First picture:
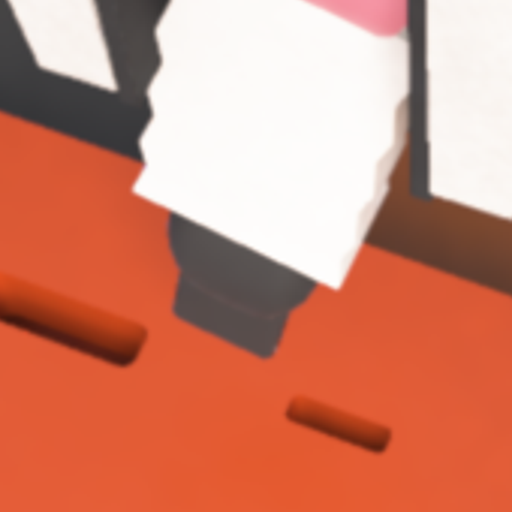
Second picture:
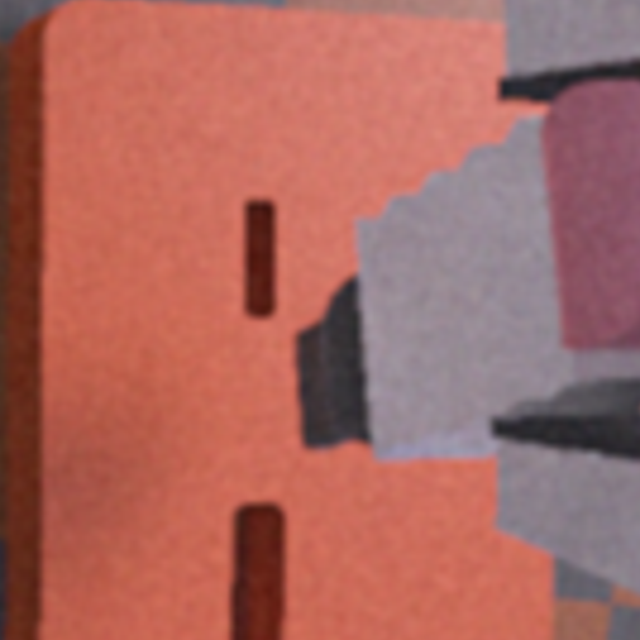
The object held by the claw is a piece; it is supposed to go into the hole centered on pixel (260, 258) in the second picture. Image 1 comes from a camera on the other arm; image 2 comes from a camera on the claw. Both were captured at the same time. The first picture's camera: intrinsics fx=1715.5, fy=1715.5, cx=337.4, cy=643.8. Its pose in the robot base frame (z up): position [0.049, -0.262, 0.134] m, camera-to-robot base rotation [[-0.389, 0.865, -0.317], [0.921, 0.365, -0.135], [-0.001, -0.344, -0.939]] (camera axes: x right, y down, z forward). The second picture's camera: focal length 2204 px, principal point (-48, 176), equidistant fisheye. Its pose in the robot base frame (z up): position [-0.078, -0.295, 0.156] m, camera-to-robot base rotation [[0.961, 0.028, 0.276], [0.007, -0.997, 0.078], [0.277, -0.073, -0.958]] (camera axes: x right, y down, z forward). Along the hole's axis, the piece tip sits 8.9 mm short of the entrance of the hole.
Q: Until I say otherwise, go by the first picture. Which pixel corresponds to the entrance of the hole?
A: (338, 424)

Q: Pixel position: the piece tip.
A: (225, 327)

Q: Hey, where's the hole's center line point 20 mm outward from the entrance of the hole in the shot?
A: (338, 293)

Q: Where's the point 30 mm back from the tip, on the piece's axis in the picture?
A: (288, 92)

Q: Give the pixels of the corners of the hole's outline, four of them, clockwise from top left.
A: (294, 392), (395, 429), (382, 456), (282, 418)

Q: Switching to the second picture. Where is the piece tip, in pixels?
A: (311, 391)

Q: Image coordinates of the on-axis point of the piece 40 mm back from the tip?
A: (593, 262)

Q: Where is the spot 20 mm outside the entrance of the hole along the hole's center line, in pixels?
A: (385, 246)

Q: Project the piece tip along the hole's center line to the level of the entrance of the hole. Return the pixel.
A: (259, 389)

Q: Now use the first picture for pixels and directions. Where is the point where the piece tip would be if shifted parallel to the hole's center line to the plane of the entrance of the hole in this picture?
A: (232, 383)

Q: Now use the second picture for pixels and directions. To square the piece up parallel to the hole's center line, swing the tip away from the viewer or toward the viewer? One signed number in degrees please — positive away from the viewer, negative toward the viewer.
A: -2

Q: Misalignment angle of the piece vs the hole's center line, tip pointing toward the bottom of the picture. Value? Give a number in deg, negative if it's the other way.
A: 11

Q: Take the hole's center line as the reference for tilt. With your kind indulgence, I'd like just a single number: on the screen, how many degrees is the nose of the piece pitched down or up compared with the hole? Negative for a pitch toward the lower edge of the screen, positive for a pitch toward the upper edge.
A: -11°

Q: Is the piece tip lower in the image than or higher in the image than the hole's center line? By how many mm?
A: lower, 9.6 mm

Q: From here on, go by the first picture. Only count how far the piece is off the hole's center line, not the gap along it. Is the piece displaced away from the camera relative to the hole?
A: Yes

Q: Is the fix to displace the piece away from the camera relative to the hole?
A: No

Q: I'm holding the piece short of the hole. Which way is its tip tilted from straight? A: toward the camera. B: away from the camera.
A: B

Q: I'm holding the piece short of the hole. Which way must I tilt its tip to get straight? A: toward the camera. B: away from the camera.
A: A
